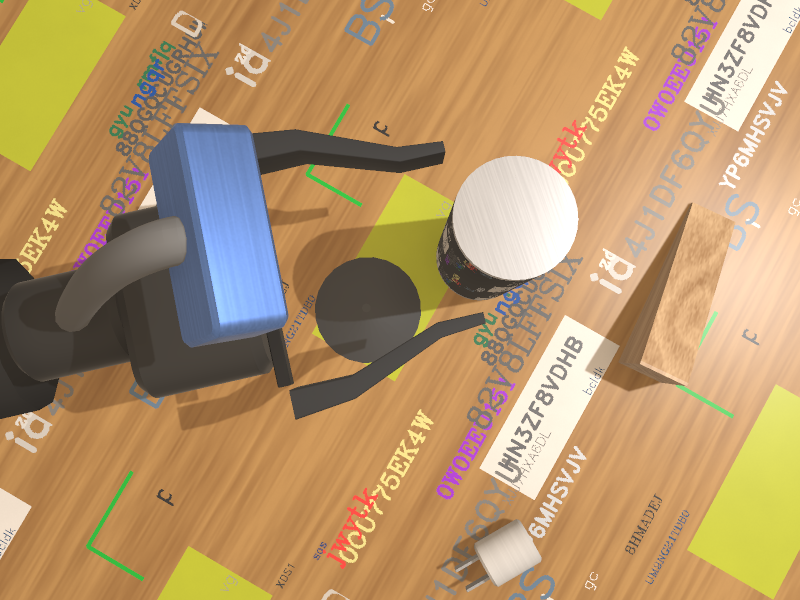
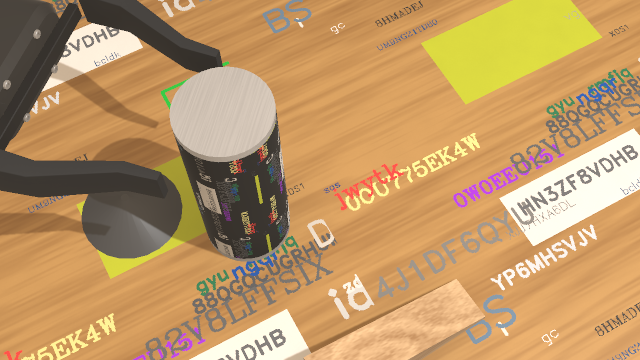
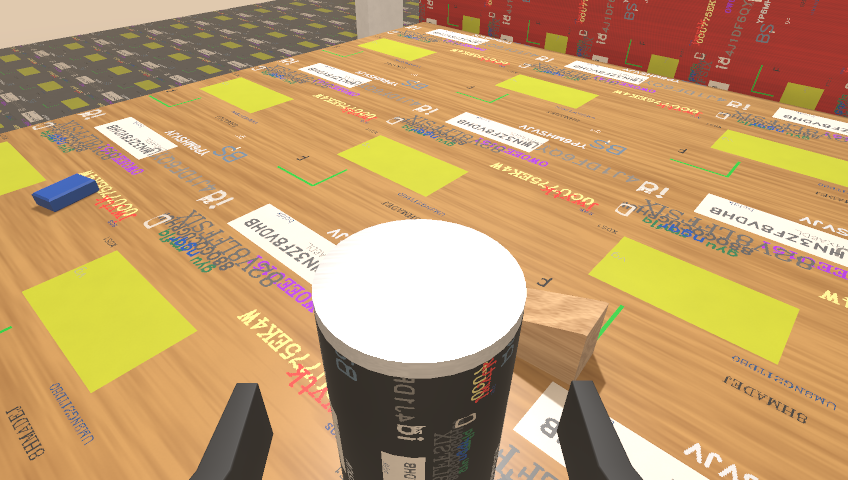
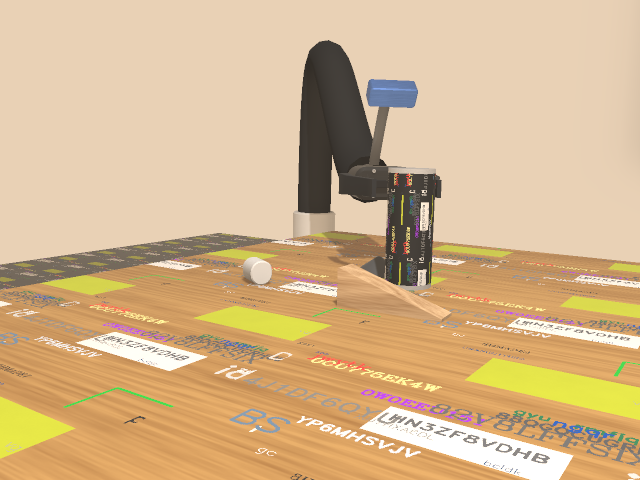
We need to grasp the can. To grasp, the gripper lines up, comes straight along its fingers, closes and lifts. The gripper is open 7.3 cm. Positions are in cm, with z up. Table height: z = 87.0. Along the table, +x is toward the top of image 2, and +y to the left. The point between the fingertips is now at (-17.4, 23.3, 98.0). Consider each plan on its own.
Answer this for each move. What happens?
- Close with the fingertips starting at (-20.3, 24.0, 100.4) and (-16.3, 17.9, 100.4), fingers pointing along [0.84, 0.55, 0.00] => It's held firmly, and lifts cleanly.
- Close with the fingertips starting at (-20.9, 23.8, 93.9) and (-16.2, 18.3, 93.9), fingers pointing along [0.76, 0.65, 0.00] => It's held firmly, and lifts cleanly.
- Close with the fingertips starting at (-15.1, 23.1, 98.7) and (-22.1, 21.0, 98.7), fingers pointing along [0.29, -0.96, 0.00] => It's held firmly, and lifts cleanly.
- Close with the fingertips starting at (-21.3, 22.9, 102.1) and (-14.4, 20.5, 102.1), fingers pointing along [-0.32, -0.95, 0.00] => The fingers miss it, and close on air.
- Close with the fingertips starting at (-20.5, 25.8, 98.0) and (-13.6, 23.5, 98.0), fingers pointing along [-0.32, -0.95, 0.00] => The fingers miss it, and close on air.
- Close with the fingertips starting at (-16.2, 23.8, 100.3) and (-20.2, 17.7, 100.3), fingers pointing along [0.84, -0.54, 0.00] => It's held firmly, and lifts cleanly.
